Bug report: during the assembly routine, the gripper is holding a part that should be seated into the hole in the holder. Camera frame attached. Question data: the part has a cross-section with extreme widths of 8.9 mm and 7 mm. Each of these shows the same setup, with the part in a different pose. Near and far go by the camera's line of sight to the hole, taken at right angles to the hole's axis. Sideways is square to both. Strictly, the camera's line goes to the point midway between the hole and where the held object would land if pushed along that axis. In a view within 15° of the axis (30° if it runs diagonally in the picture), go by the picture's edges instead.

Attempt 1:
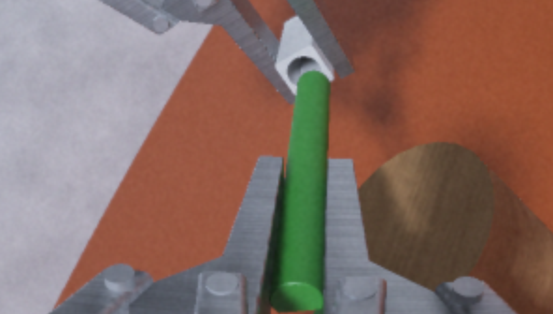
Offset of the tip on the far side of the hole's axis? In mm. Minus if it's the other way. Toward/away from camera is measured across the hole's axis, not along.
-3
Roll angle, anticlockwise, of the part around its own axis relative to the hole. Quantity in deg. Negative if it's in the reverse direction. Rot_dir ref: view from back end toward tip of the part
-21
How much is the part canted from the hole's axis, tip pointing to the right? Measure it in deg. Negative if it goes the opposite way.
0
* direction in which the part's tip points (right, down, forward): [-0.02, -0.41, 0.91]

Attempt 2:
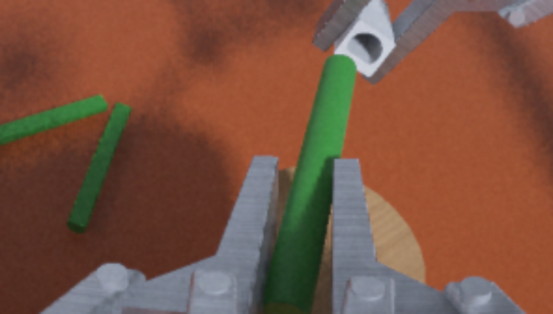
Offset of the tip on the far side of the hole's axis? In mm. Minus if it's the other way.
0
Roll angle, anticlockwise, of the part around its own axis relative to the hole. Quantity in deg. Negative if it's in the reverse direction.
3
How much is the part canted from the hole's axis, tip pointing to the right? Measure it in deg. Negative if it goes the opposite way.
7
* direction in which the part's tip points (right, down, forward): [0.10, -0.51, 0.85]

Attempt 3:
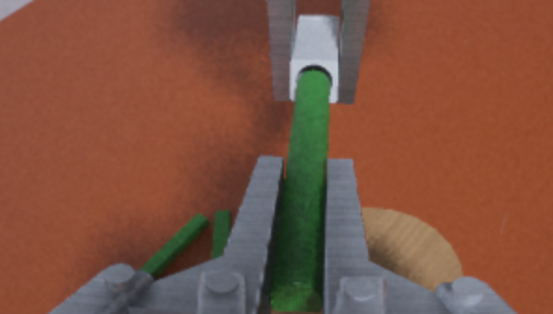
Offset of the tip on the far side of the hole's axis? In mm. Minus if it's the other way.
0
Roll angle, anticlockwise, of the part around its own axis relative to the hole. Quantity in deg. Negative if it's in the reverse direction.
0
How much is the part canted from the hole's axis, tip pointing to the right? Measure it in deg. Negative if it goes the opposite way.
0
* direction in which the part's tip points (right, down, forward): [-0.02, -0.41, 0.91]

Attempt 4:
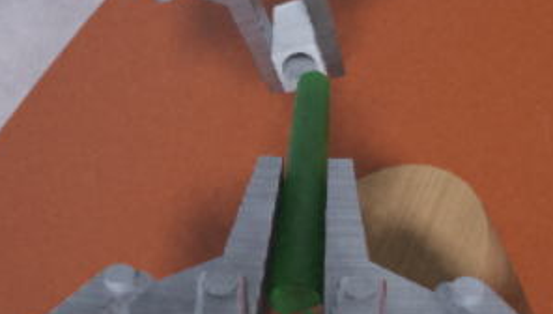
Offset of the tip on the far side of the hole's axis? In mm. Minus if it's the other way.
0
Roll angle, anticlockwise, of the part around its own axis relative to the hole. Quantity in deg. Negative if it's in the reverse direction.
12
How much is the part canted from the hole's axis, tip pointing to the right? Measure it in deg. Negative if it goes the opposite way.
4
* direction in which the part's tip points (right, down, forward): [-0.02, -0.41, 0.91]

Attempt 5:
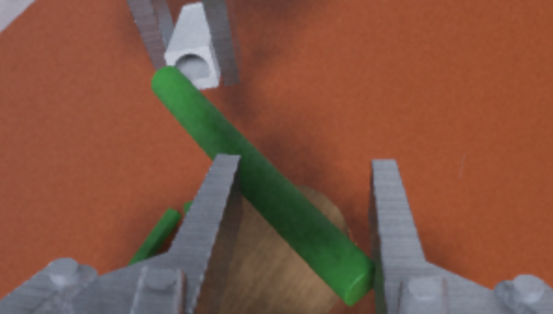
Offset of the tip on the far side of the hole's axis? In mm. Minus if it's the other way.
-2
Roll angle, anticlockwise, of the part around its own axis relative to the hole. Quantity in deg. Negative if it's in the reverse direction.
6
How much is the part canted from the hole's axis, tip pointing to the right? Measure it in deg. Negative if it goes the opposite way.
-33
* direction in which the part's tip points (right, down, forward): [-0.64, -0.44, 0.64]

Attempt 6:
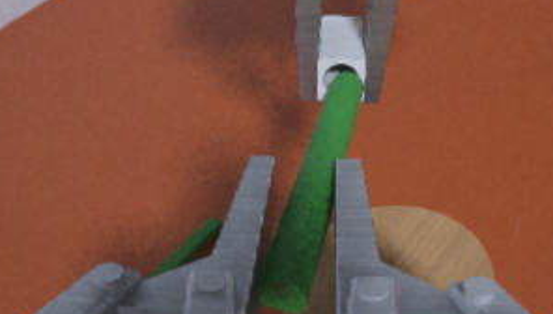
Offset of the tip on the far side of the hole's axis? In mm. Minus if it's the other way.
0
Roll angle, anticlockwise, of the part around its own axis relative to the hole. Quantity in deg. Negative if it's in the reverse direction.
-8
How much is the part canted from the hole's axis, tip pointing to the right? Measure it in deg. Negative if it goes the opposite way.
9
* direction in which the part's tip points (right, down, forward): [0.13, -0.40, 0.91]

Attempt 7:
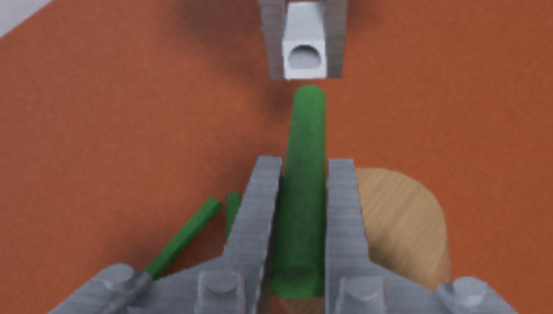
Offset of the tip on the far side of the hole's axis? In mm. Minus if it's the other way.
0
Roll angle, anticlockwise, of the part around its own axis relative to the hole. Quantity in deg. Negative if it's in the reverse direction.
-1
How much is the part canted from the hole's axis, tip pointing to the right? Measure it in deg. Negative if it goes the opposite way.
1
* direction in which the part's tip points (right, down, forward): [-0.05, -0.32, 0.95]

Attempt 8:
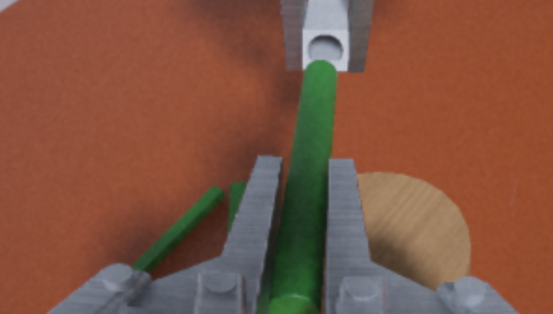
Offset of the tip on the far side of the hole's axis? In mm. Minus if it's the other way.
1
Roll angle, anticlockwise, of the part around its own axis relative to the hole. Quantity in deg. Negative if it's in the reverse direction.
-1
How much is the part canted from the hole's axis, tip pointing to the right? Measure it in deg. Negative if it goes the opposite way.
1
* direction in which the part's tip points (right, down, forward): [0.01, -0.48, 0.88]
